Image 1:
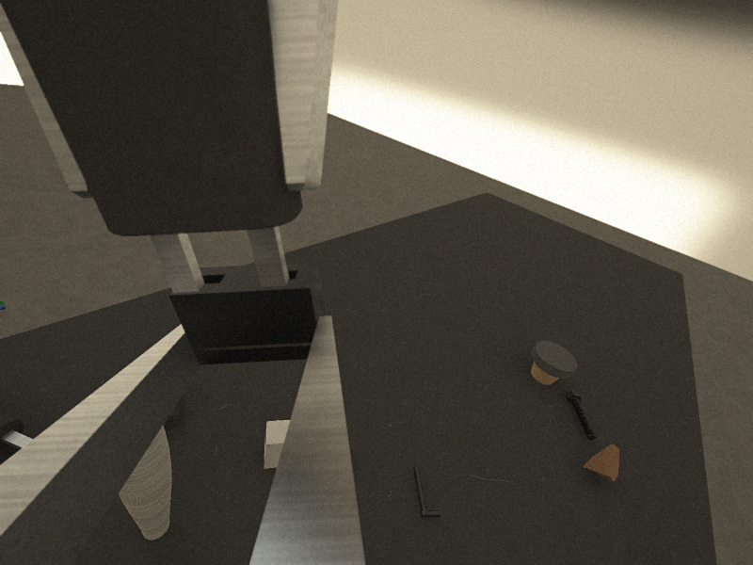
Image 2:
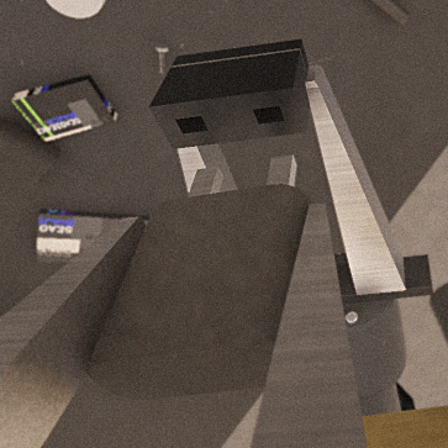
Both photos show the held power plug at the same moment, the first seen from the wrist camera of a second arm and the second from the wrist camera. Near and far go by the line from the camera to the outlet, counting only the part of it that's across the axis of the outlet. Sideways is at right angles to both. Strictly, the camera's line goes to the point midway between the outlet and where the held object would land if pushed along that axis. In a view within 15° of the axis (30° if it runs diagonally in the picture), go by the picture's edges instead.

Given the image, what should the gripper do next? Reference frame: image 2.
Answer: Move the held power plug 8 mm left and 11 mm towards the camera. Then guide it straight in.

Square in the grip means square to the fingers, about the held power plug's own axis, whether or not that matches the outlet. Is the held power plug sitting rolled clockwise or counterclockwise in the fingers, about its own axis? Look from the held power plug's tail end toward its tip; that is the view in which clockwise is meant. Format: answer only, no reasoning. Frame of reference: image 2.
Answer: counterclockwise
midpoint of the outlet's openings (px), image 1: (247, 277)
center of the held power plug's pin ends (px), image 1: (233, 286)
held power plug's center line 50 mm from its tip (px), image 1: (162, 56)
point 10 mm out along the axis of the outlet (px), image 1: (238, 247)
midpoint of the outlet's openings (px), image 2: (230, 120)
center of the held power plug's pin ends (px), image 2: (247, 165)
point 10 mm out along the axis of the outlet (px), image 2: (222, 143)
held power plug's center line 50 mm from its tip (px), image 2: (208, 328)
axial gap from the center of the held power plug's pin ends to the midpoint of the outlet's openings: 5 mm
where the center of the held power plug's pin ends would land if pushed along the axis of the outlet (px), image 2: (250, 154)
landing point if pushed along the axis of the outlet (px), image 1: (238, 302)
